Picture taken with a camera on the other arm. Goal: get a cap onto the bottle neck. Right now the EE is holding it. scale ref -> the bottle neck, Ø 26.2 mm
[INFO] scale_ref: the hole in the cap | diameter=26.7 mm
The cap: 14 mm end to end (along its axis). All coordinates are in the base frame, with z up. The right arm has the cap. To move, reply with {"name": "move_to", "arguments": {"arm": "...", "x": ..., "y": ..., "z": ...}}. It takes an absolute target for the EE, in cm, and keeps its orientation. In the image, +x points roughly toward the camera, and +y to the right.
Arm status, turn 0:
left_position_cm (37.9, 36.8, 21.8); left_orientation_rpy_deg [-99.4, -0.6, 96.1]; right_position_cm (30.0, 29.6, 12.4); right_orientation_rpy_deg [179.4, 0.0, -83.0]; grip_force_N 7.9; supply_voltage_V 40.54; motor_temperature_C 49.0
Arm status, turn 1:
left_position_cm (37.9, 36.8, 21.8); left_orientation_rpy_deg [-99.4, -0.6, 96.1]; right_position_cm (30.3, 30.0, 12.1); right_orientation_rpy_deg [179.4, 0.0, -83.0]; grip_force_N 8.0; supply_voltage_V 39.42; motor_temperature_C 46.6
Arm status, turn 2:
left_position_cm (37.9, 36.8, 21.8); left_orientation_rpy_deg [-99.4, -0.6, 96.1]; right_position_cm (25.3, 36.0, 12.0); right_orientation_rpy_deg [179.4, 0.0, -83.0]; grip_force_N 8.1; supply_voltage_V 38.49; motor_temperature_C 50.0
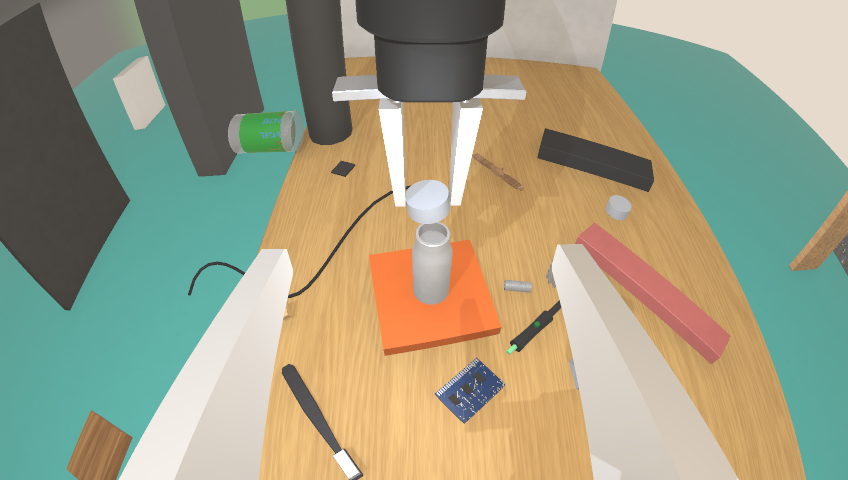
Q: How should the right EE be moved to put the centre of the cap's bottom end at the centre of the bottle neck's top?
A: {"name": "move_to", "arguments": {"arm": "right", "x": 25.3, "y": 36.3, "z": 9.5}}

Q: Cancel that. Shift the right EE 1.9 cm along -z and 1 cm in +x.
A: {"name": "move_to", "arguments": {"arm": "right", "x": 26.3, "y": 36.0, "z": 10.1}}
